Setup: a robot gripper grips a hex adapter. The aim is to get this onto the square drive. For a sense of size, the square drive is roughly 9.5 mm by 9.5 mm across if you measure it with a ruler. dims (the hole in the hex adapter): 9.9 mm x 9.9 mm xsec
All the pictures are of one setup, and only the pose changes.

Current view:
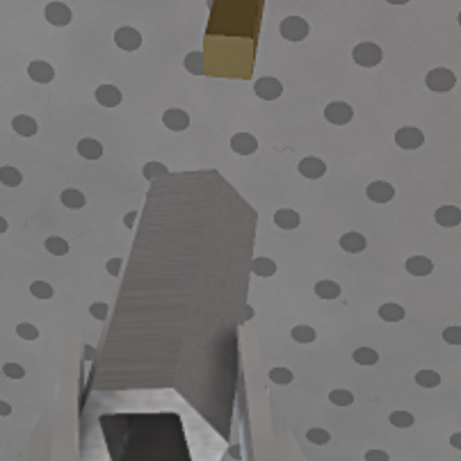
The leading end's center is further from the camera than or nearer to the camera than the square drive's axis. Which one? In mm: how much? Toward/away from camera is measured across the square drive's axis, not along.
0 mm
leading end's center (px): [195, 216]

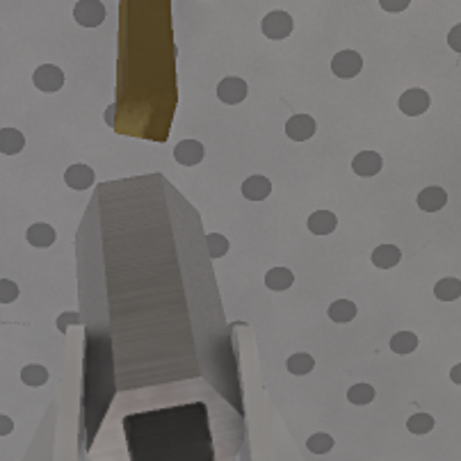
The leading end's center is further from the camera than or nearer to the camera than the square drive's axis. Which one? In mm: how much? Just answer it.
7 mm further
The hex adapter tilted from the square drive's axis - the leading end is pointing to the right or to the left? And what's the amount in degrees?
4.9° left
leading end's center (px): [137, 223]

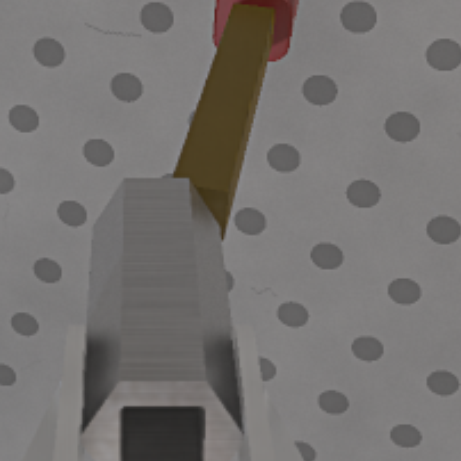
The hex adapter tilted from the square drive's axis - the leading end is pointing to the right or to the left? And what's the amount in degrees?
11.8° left
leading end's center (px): [156, 224]

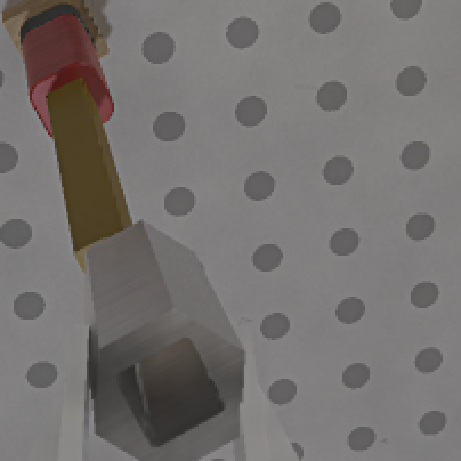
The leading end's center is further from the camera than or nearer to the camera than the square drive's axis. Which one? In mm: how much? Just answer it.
3 mm nearer
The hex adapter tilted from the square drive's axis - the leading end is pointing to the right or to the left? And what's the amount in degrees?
0.2° right
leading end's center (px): [138, 281]

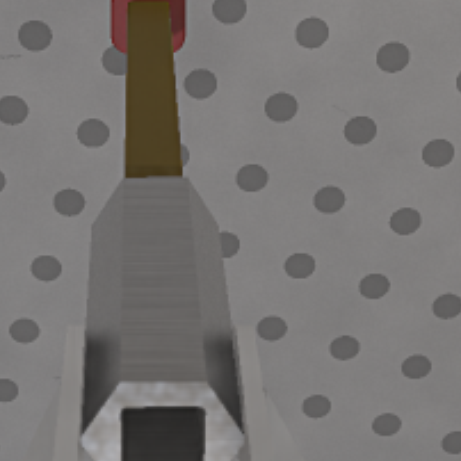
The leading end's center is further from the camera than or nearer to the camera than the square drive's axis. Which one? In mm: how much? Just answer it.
0 mm
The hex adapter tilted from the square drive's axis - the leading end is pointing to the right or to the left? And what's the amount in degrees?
0.2° left
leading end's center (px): [155, 223]
